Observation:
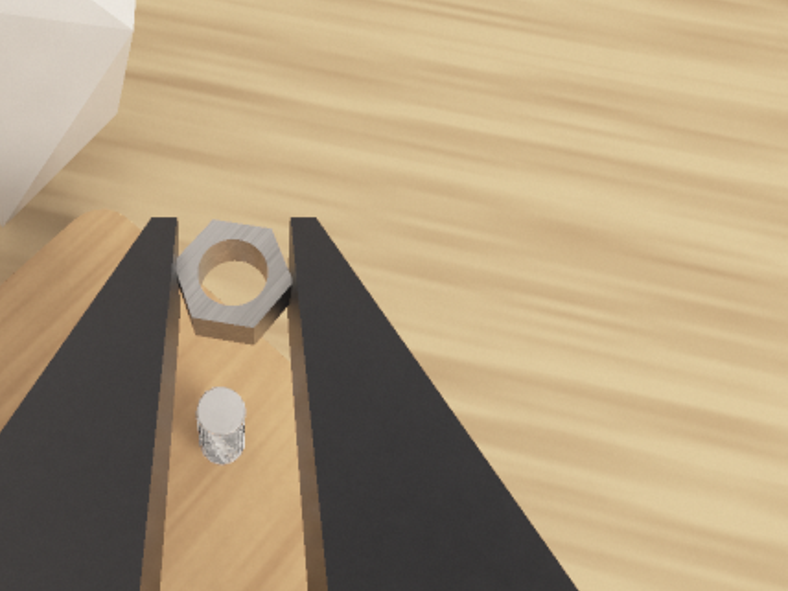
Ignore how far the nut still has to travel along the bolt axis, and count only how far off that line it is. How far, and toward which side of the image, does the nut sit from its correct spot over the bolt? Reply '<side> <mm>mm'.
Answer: right 2mm
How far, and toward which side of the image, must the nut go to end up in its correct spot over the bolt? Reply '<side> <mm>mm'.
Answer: left 2mm
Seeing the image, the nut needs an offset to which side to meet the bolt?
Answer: The left
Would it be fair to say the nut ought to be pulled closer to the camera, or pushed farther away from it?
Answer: pulled
